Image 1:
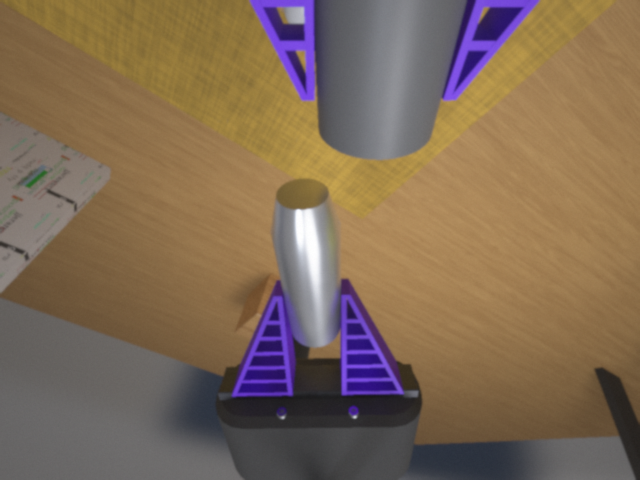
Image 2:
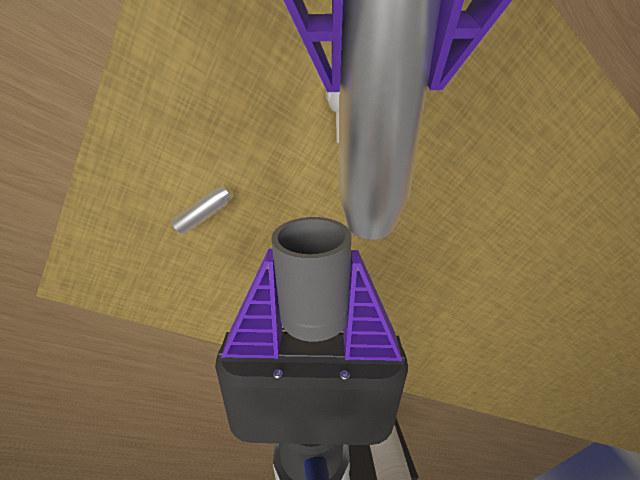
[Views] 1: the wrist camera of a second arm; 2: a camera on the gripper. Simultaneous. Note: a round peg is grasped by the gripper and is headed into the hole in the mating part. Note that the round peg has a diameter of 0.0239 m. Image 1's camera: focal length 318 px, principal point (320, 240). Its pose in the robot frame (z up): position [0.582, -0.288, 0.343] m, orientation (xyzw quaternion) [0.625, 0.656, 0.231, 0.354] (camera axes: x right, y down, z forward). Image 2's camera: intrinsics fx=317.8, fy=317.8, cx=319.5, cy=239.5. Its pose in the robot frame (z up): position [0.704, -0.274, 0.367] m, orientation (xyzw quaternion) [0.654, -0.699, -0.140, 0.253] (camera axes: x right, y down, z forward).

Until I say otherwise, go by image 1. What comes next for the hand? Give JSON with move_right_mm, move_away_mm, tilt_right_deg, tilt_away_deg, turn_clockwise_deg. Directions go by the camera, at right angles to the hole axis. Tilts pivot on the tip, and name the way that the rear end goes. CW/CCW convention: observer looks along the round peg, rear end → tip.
{"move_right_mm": 21.8, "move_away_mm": 16.4, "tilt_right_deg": -1, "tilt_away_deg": 5, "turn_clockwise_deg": 0}
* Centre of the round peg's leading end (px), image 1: (302, 193)
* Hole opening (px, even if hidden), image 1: (374, 126)
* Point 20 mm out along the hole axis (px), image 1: (368, 177)
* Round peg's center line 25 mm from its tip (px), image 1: (308, 249)
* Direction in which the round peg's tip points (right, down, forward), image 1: [-0.04, -0.71, -0.70]
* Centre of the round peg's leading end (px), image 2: (370, 226)
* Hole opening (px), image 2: (311, 235)
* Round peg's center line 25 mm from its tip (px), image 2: (376, 161)
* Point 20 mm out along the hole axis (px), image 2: (309, 191)
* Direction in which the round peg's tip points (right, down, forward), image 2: [0.03, 0.80, 0.60]
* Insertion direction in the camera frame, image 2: [0.02, 0.85, 0.52]
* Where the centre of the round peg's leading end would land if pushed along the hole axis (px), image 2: (368, 254)
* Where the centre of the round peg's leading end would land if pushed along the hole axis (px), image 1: (298, 158)
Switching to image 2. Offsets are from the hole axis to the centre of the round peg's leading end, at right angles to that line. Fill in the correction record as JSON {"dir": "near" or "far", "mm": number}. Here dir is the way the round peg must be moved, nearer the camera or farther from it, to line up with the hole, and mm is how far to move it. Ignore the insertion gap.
{"dir": "far", "mm": 14.2}
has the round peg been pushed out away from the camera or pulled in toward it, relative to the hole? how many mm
pulled in toward the camera, 14.2 mm
